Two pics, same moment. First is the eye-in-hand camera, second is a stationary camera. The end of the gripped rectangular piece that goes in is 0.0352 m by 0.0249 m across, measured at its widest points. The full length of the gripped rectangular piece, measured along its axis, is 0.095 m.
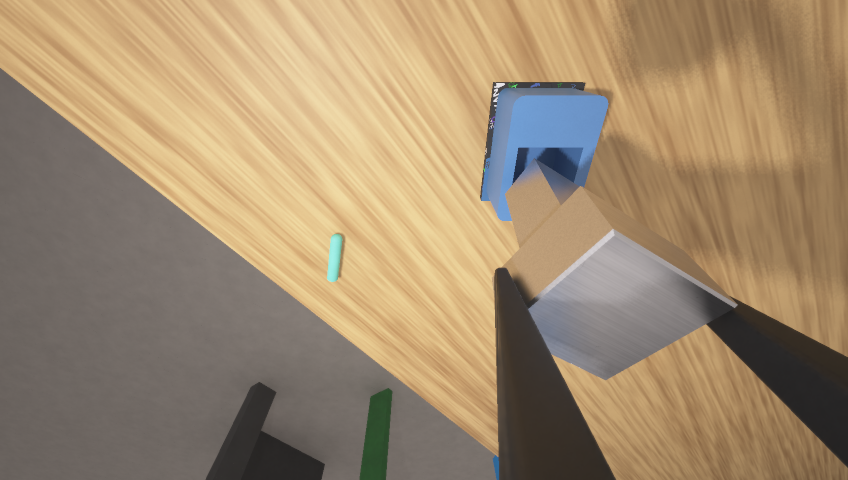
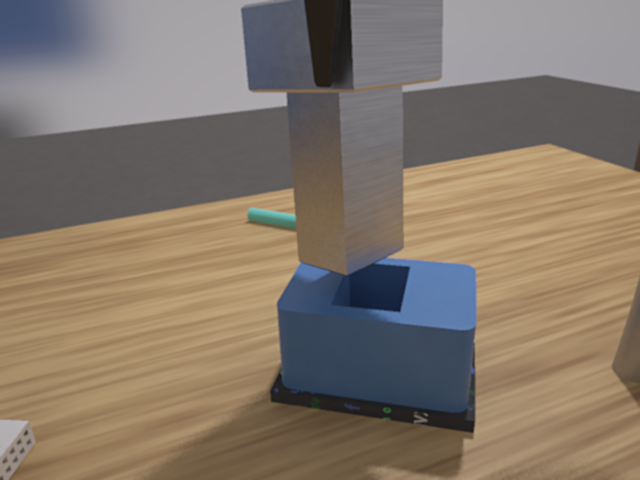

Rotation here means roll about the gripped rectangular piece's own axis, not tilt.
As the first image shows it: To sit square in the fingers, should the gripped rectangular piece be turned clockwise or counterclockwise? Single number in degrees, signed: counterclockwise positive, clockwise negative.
28.8

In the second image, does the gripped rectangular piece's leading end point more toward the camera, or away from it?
Away

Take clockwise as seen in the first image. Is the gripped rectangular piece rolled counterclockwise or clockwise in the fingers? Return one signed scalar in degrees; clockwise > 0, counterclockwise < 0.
28.8

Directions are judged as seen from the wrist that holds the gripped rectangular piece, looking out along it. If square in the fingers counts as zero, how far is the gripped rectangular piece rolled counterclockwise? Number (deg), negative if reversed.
-28.8

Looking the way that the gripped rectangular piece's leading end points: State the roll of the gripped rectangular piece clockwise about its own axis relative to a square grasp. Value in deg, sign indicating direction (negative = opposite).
28.8
